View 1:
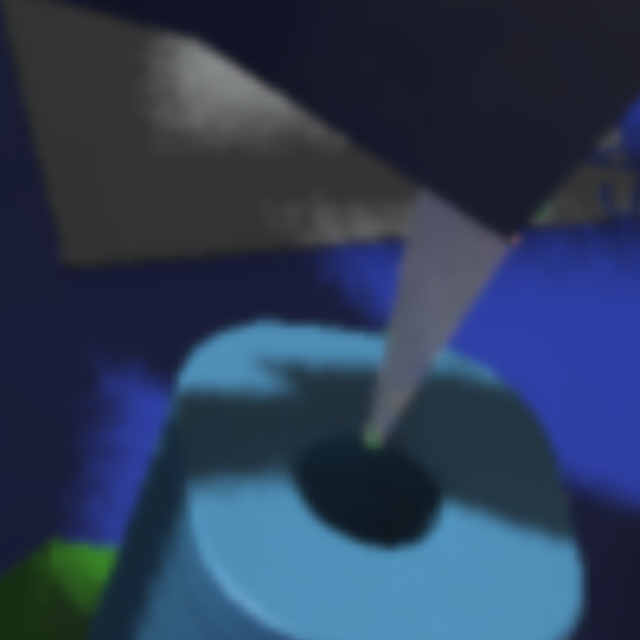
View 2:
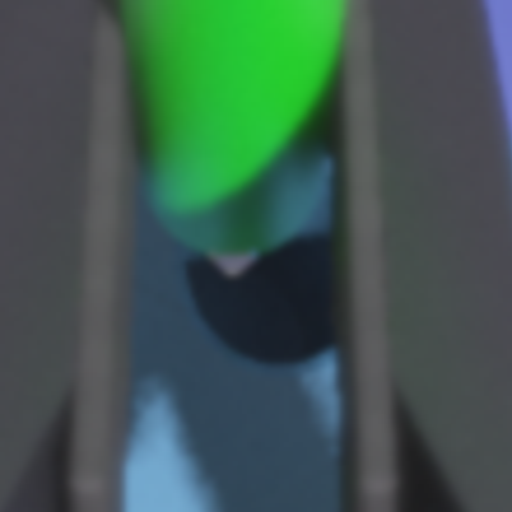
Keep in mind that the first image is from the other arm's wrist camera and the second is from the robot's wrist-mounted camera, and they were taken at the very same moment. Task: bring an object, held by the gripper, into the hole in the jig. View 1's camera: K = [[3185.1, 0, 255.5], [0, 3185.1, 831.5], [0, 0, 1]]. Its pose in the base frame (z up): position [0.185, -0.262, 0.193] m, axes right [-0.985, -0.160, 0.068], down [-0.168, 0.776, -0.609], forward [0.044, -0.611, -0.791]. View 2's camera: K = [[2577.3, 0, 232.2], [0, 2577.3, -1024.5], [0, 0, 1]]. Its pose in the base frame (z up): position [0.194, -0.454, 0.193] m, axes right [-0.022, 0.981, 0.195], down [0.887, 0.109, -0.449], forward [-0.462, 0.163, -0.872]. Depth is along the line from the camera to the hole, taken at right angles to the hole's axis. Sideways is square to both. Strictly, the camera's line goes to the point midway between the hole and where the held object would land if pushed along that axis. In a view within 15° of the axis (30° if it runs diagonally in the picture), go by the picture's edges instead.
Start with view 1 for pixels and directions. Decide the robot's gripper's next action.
Swing the object's tail end 8° toward the viewer, pivoting on its leading end. Shift the object 1.2 mm to the right and 2.8 mm toward the viewer. Then slide it straight in.
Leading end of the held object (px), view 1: (371, 442)
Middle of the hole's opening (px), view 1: (372, 484)
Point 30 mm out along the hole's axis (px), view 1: (515, 160)
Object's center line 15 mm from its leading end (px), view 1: (444, 270)
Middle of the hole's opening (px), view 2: (280, 257)
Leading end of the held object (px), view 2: (232, 266)
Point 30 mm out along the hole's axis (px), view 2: (376, 107)
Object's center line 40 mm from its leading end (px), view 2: (232, 43)
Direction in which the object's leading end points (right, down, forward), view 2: [0.00, 0.64, 0.77]
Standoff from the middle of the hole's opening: 1.1 mm
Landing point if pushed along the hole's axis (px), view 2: (229, 271)
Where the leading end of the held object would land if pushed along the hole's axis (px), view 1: (367, 453)
